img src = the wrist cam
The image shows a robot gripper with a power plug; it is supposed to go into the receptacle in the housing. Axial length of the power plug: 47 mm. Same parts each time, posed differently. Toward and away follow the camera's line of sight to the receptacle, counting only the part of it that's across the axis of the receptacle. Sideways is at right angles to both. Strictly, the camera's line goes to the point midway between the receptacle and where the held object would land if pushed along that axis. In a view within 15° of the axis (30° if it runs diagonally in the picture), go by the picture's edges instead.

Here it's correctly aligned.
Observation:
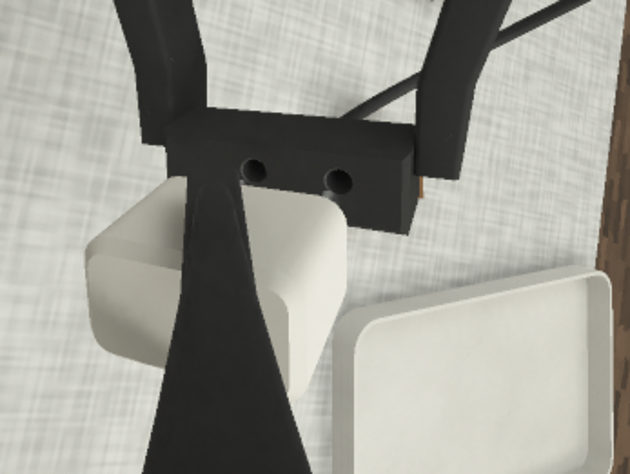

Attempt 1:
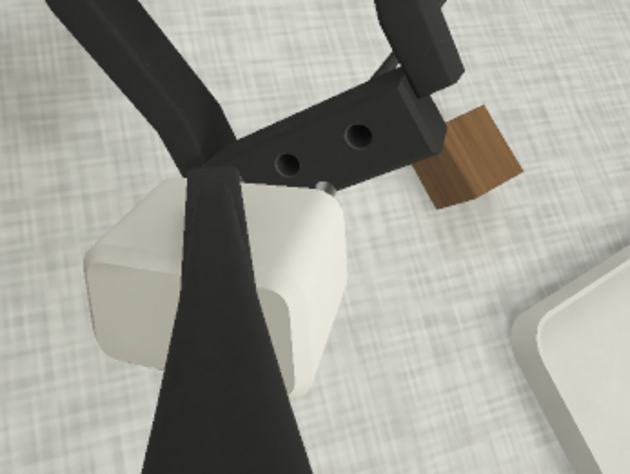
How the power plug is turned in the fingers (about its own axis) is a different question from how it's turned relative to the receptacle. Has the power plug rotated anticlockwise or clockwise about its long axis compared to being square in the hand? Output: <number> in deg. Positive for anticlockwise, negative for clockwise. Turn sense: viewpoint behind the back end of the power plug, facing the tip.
2
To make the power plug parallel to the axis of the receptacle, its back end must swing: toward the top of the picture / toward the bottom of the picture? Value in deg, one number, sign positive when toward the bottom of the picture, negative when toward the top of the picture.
-2

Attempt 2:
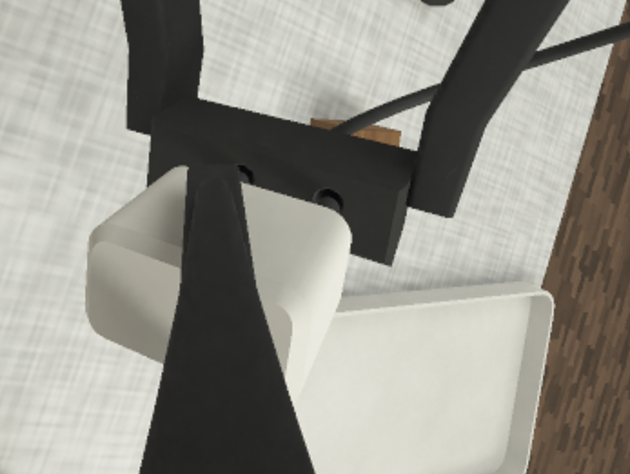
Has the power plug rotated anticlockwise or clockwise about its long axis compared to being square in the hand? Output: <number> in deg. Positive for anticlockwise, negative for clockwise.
-9
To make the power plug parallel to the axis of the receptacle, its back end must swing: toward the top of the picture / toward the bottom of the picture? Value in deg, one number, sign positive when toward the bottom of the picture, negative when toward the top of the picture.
0
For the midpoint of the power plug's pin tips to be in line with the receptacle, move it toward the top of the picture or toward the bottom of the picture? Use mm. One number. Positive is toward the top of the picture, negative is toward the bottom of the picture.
0.0

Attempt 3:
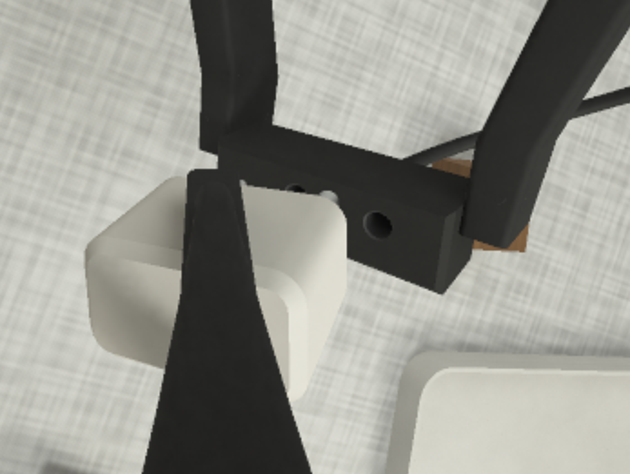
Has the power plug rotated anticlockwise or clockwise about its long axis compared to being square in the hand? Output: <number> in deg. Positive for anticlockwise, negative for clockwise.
0
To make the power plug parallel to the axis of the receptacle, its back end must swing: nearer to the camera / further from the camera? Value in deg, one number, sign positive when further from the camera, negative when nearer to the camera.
8
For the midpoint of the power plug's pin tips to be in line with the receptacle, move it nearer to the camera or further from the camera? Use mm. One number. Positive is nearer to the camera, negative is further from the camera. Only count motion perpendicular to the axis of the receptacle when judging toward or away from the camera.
0.8

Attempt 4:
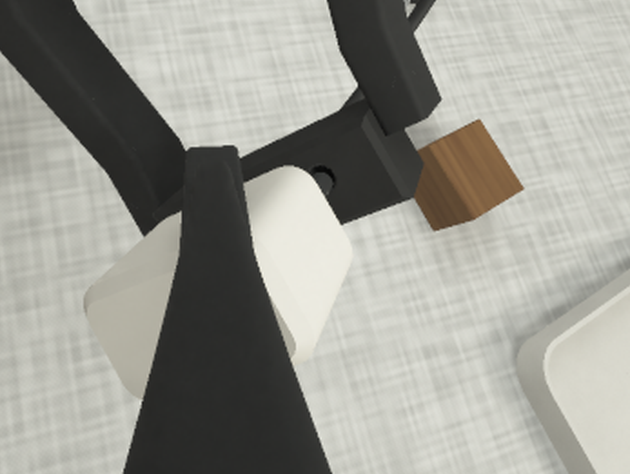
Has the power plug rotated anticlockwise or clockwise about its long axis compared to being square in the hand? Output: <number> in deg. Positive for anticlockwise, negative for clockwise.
30
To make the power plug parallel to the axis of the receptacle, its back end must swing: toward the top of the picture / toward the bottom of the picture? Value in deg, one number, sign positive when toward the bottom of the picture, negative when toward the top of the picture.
0
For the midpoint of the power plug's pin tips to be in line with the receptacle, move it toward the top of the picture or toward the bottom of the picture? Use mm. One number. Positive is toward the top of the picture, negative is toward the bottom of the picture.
0.1

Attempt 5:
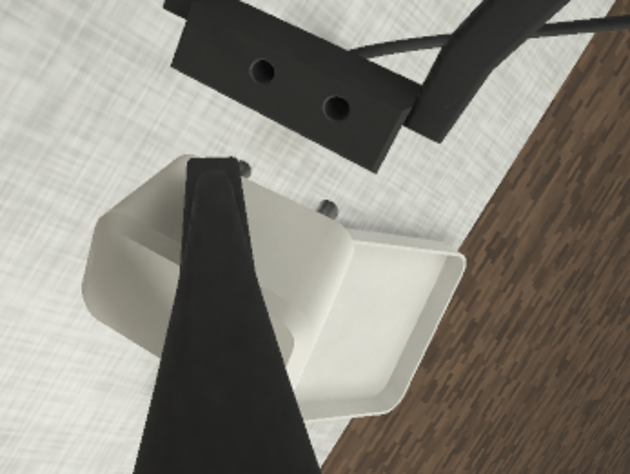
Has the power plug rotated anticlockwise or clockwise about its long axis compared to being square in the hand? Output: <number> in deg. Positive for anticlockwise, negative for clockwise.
-19
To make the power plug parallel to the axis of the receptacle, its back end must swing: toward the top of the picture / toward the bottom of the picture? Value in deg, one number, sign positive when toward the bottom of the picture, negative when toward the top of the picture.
-1
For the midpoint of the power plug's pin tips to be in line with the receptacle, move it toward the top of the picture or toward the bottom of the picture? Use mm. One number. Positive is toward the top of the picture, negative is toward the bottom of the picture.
15.0

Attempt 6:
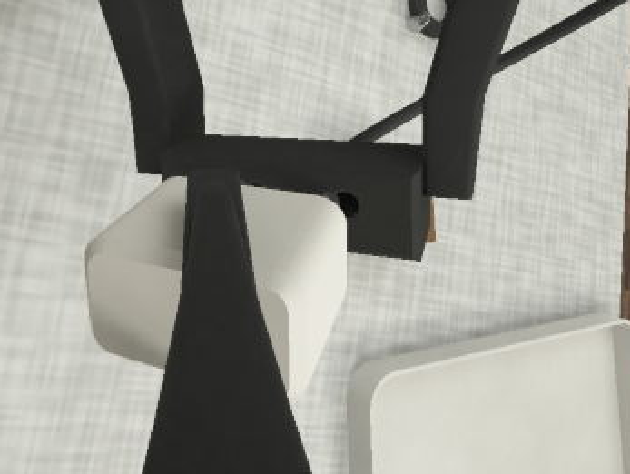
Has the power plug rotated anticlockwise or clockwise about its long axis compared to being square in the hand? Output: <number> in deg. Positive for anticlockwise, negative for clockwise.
0
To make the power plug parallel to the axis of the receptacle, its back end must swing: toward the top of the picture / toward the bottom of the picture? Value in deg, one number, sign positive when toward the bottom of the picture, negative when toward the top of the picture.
-4
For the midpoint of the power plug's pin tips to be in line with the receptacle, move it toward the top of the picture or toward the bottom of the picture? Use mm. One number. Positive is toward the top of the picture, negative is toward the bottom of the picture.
-1.7

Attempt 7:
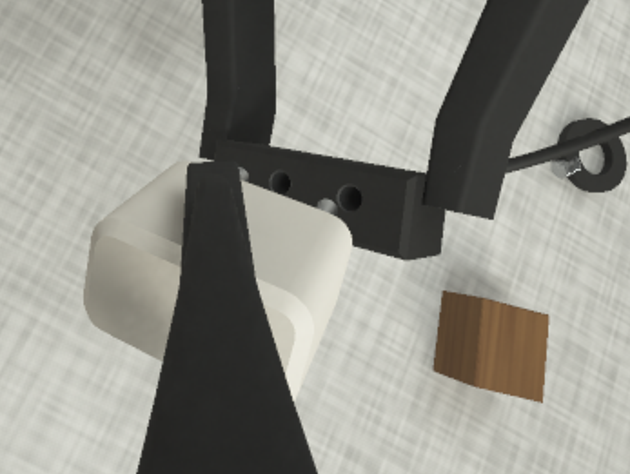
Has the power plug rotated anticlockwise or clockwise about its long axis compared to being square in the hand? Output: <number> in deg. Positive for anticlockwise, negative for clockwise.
-14
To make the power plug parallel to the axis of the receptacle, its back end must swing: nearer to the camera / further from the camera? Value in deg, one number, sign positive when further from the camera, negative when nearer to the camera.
14
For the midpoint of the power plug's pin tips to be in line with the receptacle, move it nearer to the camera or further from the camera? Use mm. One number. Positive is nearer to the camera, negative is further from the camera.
-5.9
